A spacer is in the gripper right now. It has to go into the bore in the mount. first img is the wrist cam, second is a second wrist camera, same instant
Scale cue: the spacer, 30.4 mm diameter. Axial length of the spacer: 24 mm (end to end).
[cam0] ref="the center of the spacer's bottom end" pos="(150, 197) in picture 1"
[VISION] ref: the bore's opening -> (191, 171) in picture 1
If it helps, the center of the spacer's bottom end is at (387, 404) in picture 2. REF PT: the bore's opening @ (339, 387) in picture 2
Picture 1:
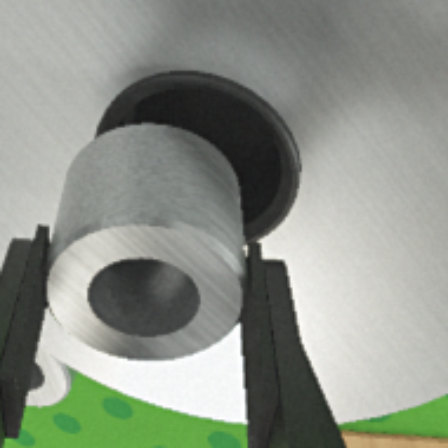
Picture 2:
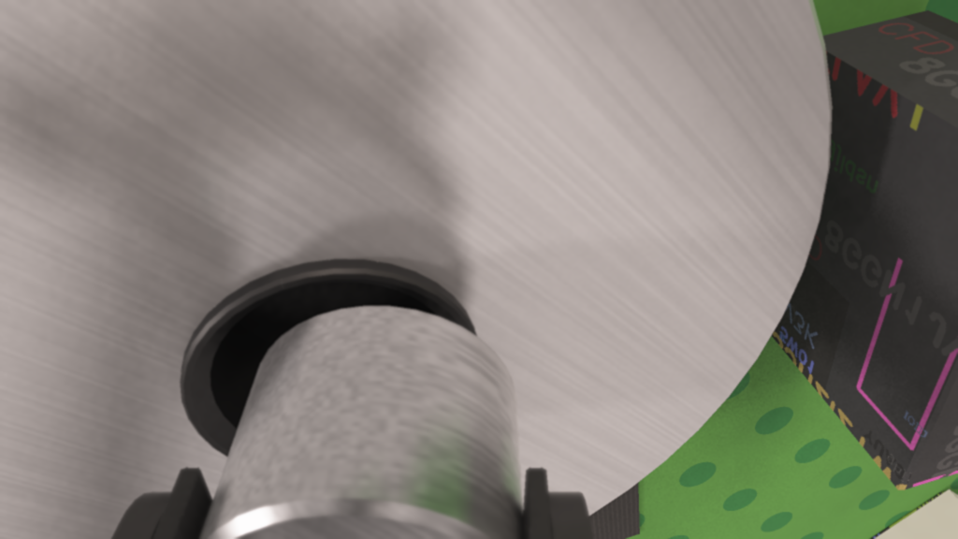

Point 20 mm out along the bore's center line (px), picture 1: (161, 242)
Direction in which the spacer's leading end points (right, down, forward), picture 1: [0.11, -0.59, 0.80]
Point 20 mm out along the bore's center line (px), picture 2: (354, 528)
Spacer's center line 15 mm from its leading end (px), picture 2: (371, 518)
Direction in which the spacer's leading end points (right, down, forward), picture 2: [0.00, -0.61, 0.79]
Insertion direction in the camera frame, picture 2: [-0.23, -0.60, 0.76]
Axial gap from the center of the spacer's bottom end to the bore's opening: 6.5 mm
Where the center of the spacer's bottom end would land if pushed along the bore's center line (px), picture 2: (380, 365)
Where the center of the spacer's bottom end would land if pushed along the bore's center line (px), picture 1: (160, 176)
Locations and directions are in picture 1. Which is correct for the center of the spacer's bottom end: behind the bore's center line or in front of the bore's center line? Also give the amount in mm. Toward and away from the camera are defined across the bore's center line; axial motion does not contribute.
Behind, 4.0 mm
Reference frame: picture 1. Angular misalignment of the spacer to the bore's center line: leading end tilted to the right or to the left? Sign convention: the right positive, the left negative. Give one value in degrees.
-13
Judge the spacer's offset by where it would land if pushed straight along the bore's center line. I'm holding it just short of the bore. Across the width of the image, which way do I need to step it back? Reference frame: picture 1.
To the right.
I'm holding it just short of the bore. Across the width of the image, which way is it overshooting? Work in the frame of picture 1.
To the left.
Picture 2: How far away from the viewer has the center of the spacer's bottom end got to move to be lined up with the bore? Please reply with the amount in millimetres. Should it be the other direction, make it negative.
+2.8
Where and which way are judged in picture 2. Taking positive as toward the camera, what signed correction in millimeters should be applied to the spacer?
-2.8 mm
